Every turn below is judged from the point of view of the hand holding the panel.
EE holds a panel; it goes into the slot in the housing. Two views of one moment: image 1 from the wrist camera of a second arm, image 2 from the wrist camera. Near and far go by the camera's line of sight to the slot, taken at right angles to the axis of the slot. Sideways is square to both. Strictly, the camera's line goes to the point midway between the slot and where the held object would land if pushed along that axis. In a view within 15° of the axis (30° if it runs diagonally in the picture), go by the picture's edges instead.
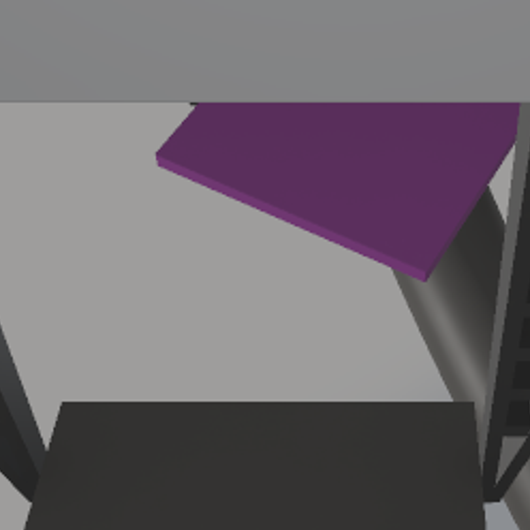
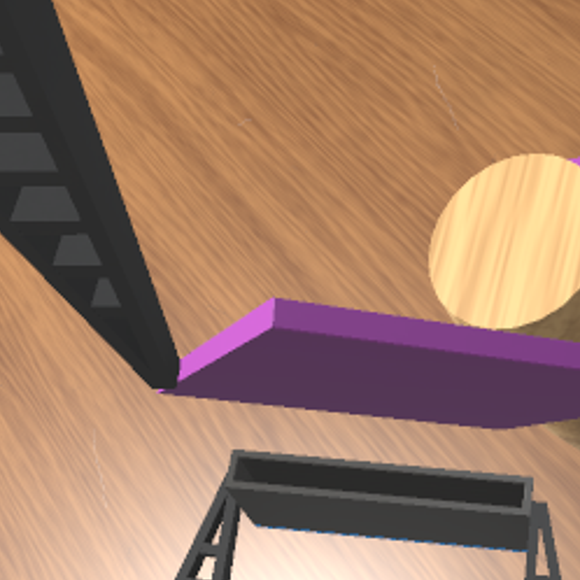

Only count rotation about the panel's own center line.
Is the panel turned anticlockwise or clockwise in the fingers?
Clockwise

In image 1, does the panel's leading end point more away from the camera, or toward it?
Toward

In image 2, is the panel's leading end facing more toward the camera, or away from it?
Away

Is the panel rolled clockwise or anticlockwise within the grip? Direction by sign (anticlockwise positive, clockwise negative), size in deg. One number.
-3.9
